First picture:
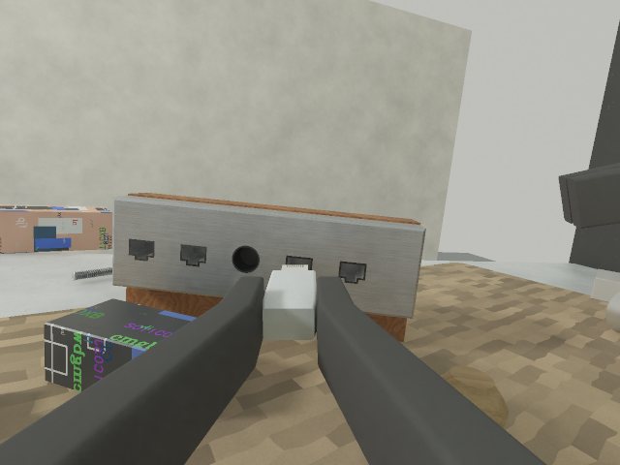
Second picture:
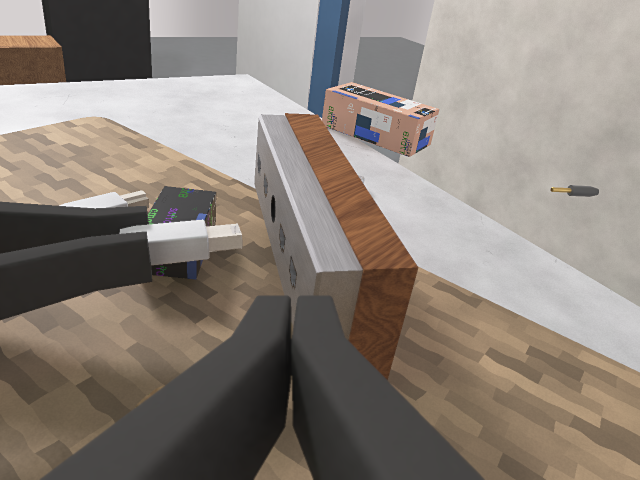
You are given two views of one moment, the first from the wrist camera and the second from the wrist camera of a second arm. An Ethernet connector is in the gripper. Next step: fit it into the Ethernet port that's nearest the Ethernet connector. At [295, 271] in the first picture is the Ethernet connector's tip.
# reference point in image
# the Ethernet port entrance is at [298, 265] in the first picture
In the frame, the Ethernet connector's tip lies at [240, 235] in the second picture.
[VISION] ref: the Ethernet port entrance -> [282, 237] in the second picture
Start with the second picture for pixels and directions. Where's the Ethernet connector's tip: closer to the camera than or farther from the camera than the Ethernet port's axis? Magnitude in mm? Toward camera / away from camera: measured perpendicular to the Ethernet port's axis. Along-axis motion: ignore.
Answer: 1 mm closer
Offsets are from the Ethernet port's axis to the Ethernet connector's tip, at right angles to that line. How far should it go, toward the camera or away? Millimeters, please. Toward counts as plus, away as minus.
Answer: -1 mm
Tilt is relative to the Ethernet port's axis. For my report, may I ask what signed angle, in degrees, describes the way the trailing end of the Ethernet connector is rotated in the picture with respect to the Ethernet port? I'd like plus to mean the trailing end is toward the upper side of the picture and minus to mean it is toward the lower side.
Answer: -5°
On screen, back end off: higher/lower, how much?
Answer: Lower, 5°
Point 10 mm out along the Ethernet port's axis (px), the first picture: [297, 269]
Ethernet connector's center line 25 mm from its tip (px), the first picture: [292, 292]
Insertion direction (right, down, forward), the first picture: [0.05, -0.14, 0.99]
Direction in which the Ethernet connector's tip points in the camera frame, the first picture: [0.00, -0.21, 0.98]
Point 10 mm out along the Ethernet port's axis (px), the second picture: [260, 237]
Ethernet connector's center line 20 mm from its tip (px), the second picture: [195, 240]
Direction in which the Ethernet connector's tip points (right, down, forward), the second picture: [0.95, -0.10, 0.28]
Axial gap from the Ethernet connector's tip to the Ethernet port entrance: 20 mm
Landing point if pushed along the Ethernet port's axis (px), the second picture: [282, 234]
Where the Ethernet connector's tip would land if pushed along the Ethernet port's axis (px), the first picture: [299, 262]
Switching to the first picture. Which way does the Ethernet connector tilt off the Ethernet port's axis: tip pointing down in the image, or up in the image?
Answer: Up
